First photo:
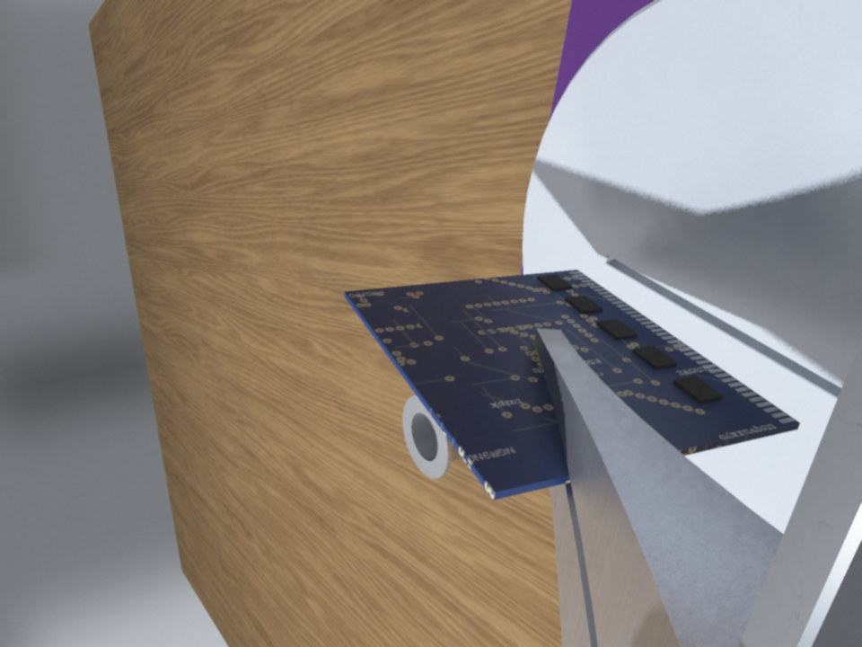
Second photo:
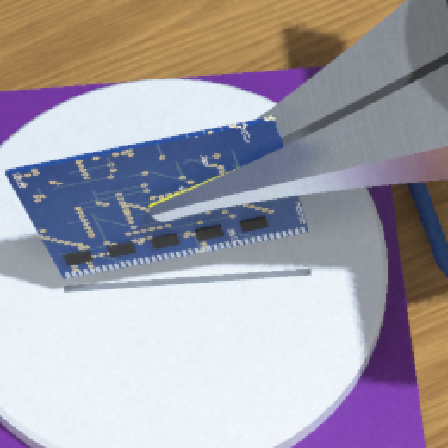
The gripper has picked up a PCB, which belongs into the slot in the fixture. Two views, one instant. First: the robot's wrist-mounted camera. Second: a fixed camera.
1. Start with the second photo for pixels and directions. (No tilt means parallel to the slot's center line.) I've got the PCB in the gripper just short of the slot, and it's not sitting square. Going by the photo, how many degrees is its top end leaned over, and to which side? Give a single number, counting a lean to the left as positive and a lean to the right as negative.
9°
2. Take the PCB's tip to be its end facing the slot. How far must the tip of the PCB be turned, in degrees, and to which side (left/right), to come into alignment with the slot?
9 degrees, left
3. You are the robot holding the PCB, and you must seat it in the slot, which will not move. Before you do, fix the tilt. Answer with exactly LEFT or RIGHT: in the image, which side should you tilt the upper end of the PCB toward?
RIGHT
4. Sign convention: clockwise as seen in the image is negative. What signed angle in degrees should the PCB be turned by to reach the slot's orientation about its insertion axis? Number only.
-3
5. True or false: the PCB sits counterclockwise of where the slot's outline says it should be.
True.
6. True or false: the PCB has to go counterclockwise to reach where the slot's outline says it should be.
False.
